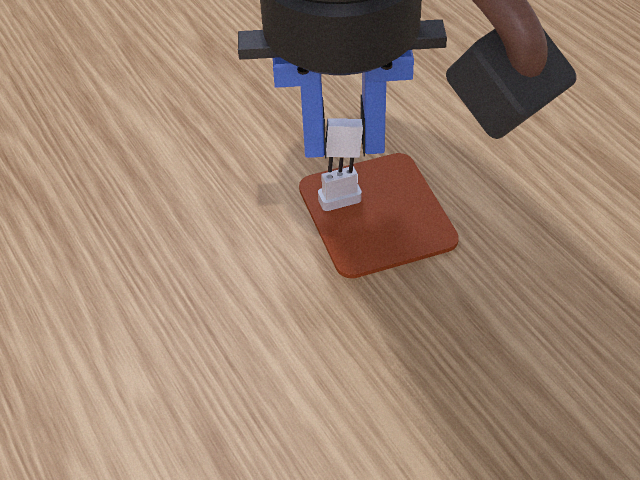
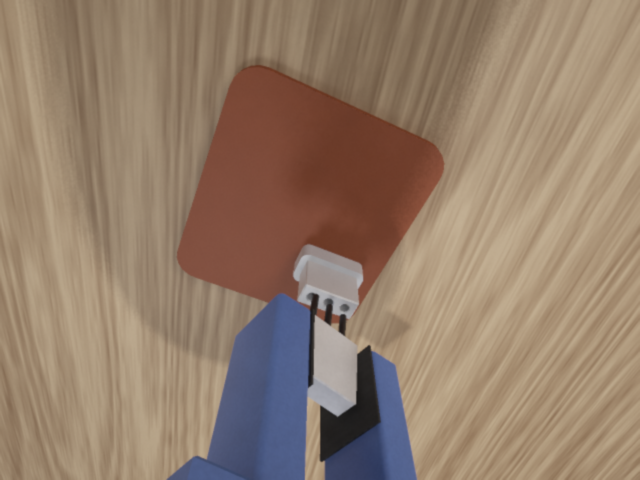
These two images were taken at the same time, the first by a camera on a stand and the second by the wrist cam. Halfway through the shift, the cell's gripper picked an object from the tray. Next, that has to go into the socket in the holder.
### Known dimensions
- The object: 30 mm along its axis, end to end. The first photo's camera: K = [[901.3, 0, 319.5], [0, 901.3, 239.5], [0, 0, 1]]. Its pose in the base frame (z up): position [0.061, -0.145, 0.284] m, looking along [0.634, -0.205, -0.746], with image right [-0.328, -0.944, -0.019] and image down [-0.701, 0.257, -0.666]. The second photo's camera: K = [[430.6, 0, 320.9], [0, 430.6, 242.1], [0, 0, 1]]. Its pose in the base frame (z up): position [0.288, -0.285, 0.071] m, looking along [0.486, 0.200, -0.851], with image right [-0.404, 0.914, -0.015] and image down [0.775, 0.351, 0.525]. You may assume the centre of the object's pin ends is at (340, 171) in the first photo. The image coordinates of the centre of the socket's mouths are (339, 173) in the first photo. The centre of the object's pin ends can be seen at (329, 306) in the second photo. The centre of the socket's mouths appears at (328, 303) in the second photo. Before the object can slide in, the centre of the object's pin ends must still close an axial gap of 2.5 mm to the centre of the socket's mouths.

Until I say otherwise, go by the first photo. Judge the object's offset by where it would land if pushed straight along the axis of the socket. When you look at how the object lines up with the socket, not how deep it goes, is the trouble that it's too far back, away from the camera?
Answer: No
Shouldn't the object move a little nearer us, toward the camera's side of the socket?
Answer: No
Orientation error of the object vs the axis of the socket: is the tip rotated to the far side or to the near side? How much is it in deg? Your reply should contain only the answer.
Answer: 2° to the near side
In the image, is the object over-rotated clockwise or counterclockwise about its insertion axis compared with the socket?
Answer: clockwise
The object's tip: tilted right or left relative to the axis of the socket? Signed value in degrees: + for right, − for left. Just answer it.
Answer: -4
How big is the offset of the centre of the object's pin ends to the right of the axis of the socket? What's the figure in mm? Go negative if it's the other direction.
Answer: 0.3
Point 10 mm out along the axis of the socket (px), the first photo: (339, 158)
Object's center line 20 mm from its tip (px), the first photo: (343, 139)
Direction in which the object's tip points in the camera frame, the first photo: [-0.06, 0.69, 0.73]
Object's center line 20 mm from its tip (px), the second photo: (323, 358)
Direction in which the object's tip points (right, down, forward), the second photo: [0.09, -0.50, 0.86]
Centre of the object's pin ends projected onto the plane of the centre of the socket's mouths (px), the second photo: (329, 300)
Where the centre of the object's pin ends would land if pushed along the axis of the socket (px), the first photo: (340, 174)
